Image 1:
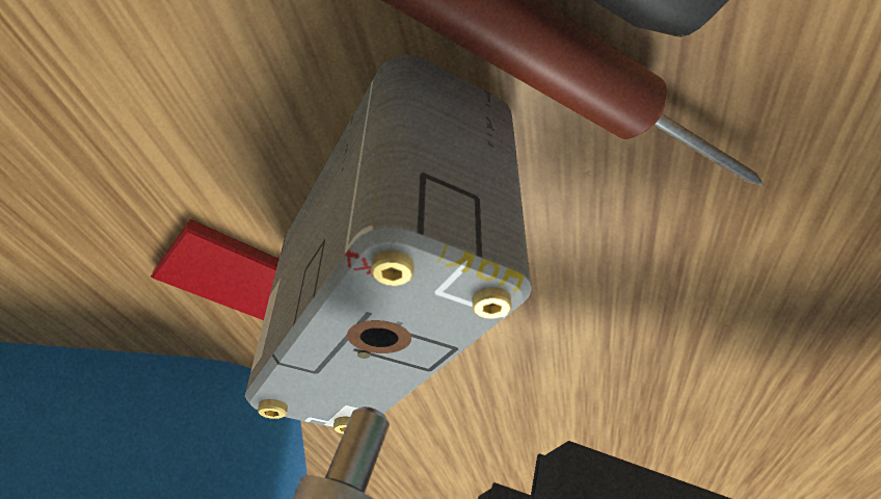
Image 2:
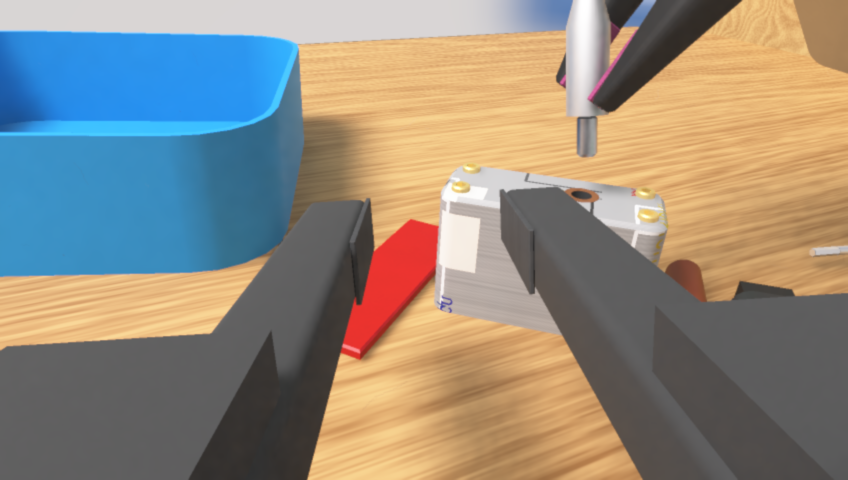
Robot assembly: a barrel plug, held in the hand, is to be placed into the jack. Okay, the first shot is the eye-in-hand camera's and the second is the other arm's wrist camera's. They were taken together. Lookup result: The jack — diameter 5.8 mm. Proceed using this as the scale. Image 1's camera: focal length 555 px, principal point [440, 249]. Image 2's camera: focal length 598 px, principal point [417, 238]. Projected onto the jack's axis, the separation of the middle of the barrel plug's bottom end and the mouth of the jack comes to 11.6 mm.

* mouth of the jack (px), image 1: [379, 337]
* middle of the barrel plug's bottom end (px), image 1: [373, 413]
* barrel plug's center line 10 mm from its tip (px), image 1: [344, 485]
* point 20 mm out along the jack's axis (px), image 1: [366, 473]
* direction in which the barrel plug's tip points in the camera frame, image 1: [0.29, -0.76, 0.59]
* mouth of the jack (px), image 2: [581, 195]
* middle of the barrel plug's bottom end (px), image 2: [586, 156]
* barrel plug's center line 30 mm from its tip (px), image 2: [588, 40]
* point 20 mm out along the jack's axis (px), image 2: [594, 126]
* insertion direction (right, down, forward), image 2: [-0.04, 0.87, 0.49]
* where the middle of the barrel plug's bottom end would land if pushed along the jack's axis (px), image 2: [579, 195]
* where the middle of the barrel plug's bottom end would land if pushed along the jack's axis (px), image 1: [379, 339]
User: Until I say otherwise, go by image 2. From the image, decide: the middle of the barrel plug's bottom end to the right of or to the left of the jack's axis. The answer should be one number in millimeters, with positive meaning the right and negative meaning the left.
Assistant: -0.5
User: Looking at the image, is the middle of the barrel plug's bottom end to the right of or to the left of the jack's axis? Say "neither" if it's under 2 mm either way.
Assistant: neither
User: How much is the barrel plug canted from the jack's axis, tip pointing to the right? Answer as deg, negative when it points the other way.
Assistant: 10
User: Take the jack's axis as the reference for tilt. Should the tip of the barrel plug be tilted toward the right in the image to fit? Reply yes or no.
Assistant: no
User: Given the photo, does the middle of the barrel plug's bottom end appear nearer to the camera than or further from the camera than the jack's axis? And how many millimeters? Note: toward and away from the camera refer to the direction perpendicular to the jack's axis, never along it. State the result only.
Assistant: nearer, 0.4 mm
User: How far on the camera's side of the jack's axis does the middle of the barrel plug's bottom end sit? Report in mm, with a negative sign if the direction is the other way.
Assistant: 0.4
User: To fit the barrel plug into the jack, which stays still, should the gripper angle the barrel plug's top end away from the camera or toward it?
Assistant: Angle the top end 13 degrees toward the camera.
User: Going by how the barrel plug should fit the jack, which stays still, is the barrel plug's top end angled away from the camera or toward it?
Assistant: The top end is angled 13 degrees away from the camera.
